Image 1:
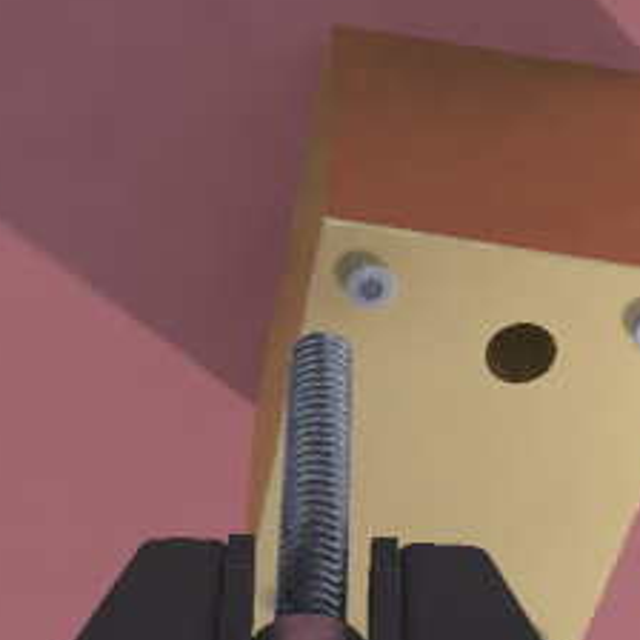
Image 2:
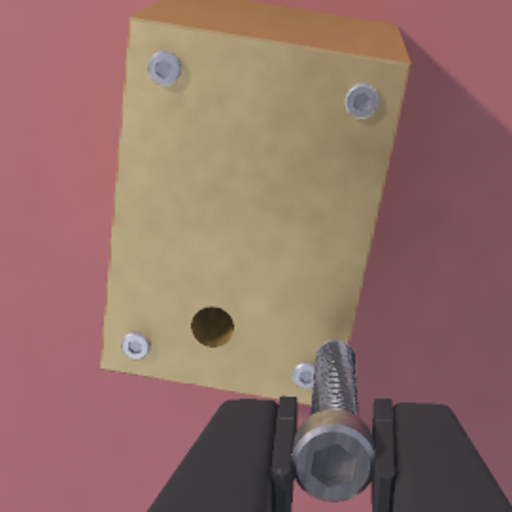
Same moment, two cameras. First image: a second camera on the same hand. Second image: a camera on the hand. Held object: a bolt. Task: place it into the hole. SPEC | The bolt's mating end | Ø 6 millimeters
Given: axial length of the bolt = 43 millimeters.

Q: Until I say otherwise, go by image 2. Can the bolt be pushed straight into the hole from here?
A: Not yet. Swing the bolt's rear end 7 deg away from the camera, pivoting on its leading end. Move the bolt 19.1 mm left. Then slide it straight in.
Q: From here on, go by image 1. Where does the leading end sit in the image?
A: (321, 354)
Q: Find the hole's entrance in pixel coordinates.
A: (520, 353)
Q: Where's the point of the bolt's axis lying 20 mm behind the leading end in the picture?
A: (315, 503)
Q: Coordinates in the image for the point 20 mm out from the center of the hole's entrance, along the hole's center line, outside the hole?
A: (537, 478)
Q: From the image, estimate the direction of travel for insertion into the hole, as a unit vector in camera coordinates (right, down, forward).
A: [0.11, -0.68, 0.72]
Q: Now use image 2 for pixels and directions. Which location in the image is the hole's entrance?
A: (212, 327)
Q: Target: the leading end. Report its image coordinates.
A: (335, 358)
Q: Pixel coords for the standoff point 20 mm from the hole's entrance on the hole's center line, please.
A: (195, 380)
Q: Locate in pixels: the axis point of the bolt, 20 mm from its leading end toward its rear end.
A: (334, 400)
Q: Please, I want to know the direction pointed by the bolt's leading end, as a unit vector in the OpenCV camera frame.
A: [0.11, -0.40, 0.91]
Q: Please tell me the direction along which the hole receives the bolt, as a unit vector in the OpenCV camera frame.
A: [0.11, -0.50, 0.86]
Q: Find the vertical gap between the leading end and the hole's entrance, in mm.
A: 4.9
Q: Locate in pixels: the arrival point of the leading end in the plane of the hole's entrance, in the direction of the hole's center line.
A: (335, 345)
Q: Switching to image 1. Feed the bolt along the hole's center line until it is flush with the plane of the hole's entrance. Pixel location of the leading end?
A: (322, 327)
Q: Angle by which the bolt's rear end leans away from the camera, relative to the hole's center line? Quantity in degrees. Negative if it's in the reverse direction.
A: +7
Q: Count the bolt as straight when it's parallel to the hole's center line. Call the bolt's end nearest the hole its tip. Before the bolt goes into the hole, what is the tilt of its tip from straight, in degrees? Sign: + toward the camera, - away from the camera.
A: +7°
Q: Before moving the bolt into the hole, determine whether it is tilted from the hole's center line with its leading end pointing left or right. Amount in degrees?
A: 1 deg right
